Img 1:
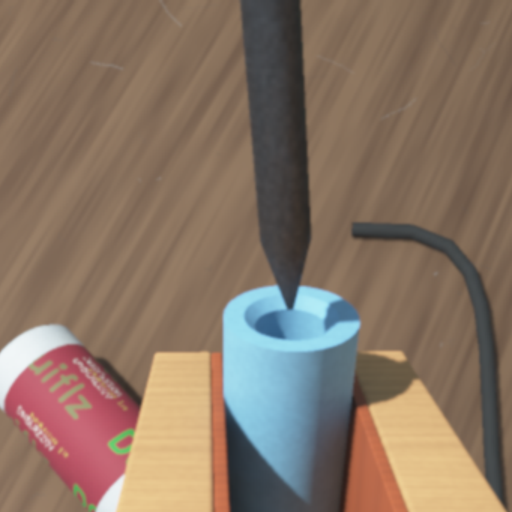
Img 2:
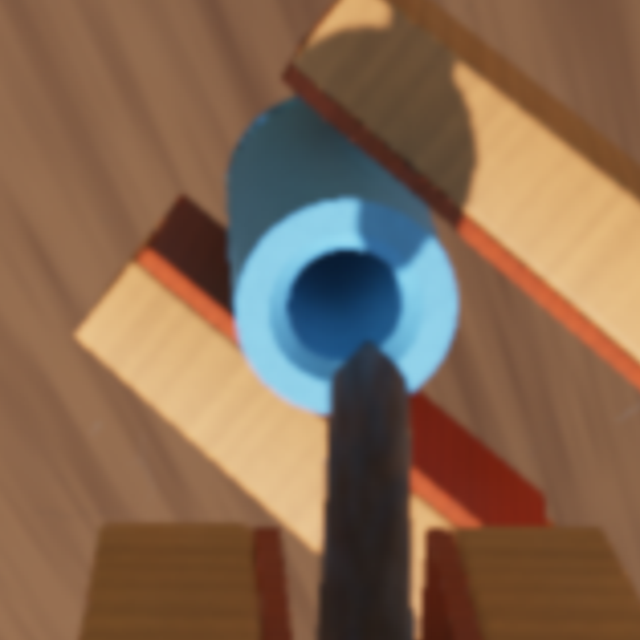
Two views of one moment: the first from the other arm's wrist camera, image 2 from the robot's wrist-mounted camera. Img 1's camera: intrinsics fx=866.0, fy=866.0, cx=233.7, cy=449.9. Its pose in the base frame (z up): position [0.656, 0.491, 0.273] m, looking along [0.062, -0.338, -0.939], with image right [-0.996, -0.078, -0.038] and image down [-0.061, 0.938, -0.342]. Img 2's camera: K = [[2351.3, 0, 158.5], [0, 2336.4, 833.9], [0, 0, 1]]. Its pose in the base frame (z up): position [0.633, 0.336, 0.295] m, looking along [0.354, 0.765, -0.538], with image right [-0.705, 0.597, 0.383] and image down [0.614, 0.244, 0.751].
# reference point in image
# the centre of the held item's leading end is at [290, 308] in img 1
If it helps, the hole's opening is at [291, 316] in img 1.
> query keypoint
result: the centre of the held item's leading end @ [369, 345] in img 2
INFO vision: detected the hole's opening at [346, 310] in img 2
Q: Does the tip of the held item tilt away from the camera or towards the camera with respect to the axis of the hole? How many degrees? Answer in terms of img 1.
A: towards, 0.1 deg
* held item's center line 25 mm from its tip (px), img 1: [272, 31]
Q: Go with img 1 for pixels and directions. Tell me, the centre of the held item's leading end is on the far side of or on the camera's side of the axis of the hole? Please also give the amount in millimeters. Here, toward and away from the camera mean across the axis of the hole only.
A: camera's side, 2 mm
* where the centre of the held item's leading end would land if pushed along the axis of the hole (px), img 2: [367, 335]
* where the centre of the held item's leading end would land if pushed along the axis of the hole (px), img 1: [289, 326]
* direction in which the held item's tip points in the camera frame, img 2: [0.08, -0.56, 0.82]
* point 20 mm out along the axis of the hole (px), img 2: [370, 419]
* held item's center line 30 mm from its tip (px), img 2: [366, 568]
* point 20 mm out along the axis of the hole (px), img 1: [303, 113]
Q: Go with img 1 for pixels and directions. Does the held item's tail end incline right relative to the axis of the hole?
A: no
